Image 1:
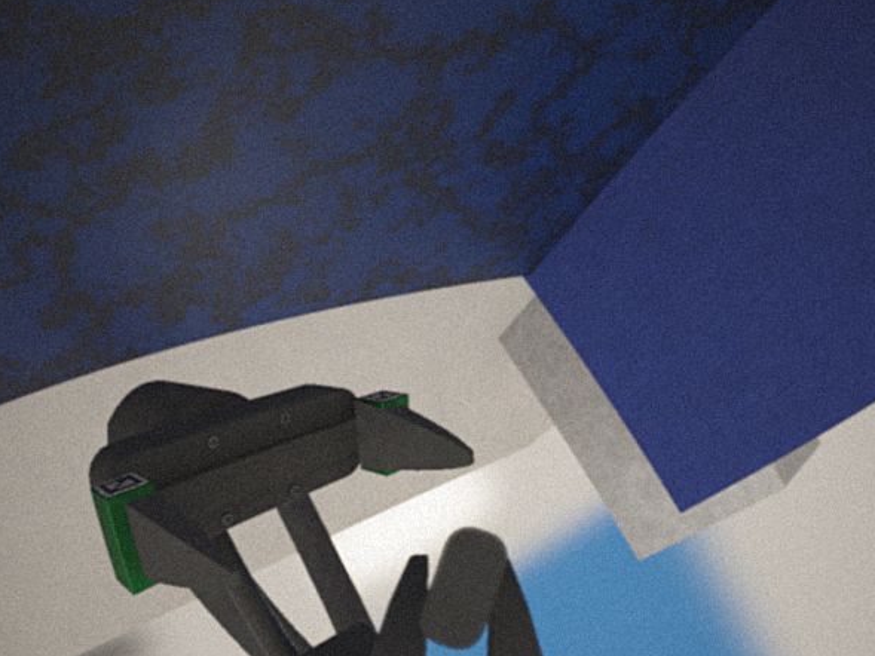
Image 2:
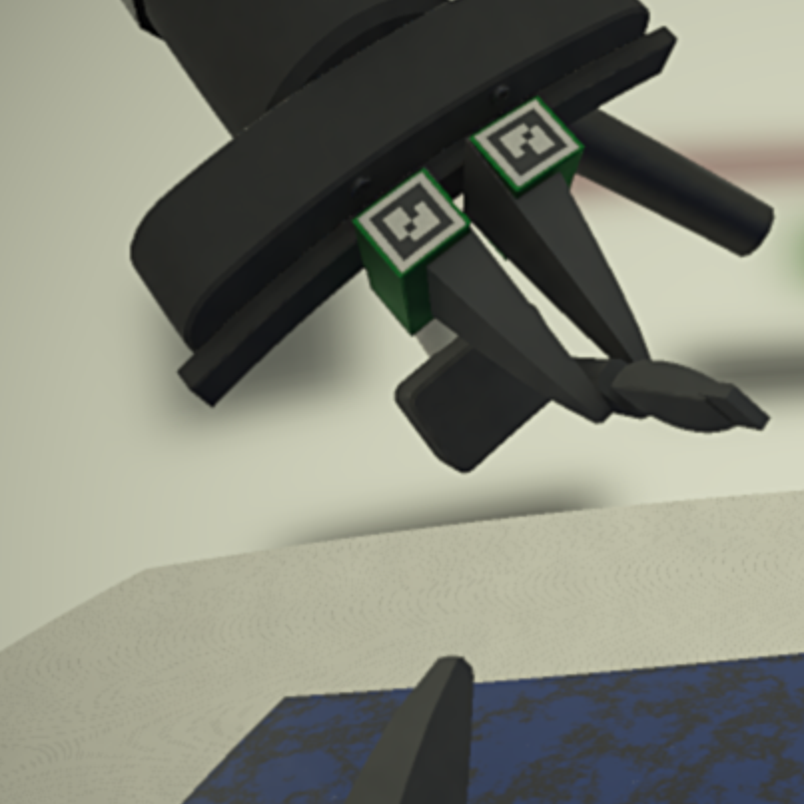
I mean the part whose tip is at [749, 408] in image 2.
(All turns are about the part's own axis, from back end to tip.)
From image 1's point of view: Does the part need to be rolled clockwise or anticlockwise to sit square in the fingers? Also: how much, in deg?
Anticlockwise, 17 degrees

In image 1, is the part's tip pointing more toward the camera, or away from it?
Away
